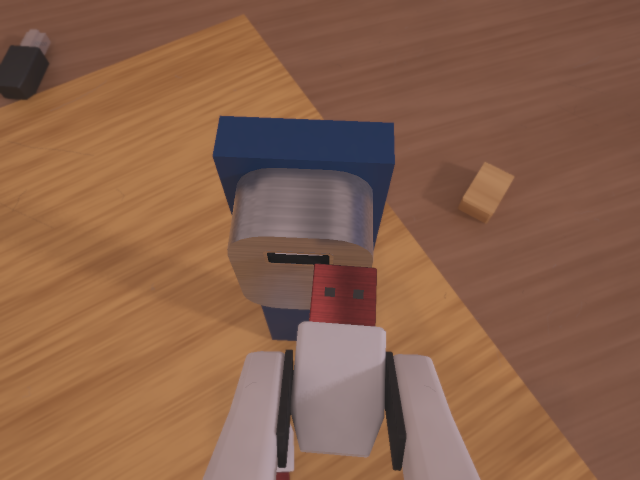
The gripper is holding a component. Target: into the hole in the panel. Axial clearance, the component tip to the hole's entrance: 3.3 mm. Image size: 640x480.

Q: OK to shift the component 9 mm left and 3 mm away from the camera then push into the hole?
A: Yes. It's already straight, so go ahead.
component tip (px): [345, 269]
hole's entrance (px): [298, 258]
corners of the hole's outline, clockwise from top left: [266, 252], [329, 255], [329, 265], [268, 262]
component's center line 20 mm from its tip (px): [338, 374]
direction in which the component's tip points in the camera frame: [0.08, -0.89, 0.46]
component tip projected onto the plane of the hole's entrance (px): [345, 254]
